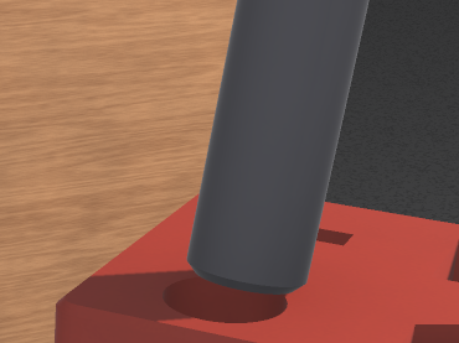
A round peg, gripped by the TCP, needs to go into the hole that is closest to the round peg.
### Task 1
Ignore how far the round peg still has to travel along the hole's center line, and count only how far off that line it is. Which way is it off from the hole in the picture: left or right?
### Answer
Right
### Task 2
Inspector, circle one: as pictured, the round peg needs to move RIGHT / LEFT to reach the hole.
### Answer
Left
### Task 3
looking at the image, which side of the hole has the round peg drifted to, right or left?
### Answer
right
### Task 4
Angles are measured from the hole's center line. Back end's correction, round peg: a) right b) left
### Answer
b
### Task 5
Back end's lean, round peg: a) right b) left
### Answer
a
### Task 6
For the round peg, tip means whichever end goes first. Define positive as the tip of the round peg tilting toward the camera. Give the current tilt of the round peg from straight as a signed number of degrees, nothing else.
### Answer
9
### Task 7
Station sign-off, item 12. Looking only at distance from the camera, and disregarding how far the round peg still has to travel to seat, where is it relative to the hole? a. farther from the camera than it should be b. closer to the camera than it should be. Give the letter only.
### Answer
a
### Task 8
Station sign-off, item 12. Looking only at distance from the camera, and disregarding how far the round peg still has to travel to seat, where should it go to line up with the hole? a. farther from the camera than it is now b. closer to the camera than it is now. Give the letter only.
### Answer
b
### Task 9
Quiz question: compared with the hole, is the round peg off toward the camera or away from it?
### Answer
Away from it
